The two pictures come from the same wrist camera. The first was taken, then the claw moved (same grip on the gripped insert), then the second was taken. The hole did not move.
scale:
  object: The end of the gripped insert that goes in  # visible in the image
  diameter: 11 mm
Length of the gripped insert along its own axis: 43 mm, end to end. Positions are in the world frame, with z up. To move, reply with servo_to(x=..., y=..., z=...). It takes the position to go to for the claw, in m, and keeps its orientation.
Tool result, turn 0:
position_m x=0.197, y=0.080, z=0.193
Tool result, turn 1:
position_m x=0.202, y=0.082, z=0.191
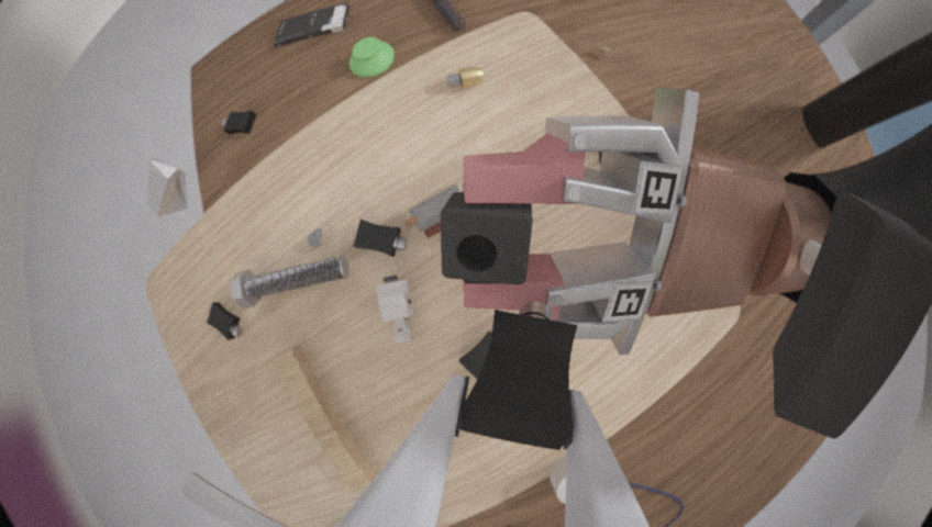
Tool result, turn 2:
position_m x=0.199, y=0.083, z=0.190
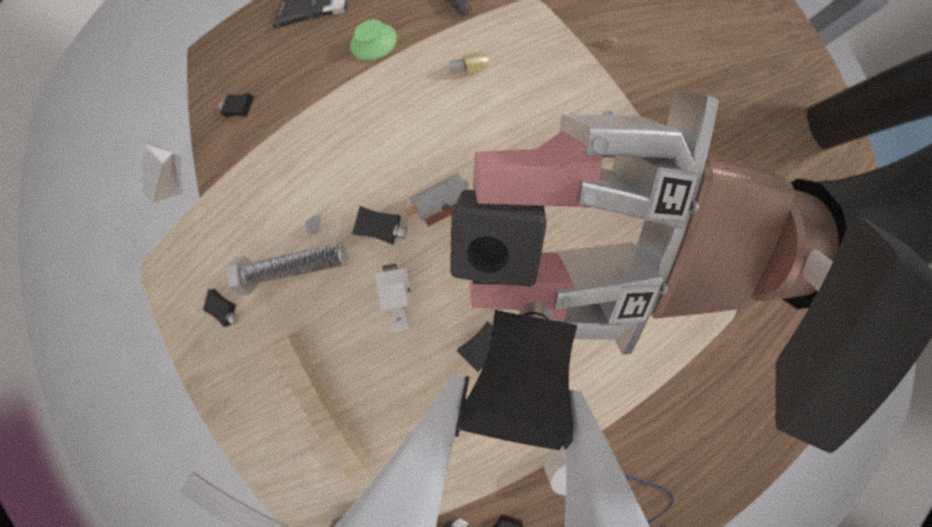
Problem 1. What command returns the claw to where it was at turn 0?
servo_to(x=0.197, y=0.080, z=0.193)

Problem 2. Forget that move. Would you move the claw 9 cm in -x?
servo_to(x=0.109, y=0.083, z=0.190)
